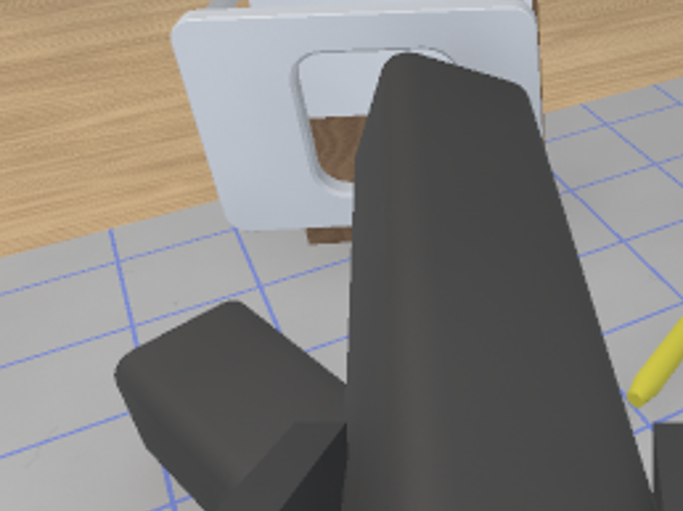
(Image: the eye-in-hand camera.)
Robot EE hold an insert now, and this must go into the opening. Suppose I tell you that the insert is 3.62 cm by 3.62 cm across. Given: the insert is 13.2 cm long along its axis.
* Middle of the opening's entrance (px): x=384, y=125
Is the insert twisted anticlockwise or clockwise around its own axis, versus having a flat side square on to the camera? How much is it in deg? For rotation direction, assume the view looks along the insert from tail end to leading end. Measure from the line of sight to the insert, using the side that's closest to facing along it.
Clockwise, 24°
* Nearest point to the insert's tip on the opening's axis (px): x=383, y=130
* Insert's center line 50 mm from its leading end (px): x=457, y=253
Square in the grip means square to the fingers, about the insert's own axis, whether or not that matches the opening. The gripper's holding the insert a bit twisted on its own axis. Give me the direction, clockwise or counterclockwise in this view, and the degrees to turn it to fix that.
Counterclockwise, 24°
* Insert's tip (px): x=442, y=133
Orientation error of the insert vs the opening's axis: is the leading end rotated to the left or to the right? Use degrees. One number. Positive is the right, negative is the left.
-6
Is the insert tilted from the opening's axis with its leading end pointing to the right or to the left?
Left
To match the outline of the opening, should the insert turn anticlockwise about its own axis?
Yes
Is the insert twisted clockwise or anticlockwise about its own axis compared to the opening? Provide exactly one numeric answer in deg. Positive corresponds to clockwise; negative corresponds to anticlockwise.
+24
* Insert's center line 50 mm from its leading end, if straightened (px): x=429, y=255
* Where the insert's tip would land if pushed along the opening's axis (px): x=443, y=128
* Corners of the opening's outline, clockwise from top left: x=287, y=56, x=454, y=49, x=469, y=187, x=319, y=195
